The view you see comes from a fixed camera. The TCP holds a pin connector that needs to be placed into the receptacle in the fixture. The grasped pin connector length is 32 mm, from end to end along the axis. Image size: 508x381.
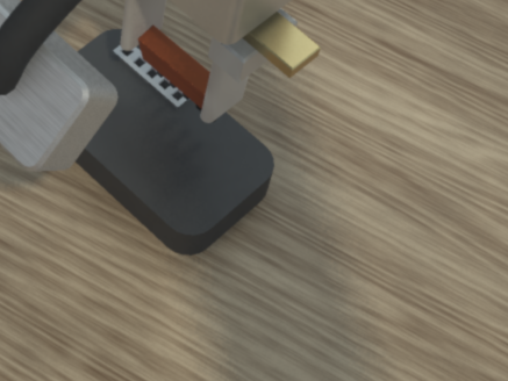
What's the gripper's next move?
Swing the pin connector's rear end 9° right and 7° away from the camera, pivoting on its leading end. Shift the pin connector 16.4 mm left and 16.0 mm away from the camera. Then push it straight in.
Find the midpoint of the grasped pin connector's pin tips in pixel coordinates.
(187, 96)
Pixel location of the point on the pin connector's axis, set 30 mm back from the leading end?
(180, 63)
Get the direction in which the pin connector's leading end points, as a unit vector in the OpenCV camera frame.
[0.15, 0.38, 0.91]
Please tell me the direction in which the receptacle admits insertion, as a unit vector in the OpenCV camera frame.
[-0.02, 0.48, 0.88]
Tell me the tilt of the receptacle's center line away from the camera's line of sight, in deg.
35°
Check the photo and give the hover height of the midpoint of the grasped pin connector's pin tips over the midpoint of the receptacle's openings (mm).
8.4 mm
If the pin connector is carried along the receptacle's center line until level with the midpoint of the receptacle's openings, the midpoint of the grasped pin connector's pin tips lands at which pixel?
(185, 107)
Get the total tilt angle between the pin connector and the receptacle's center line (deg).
11°
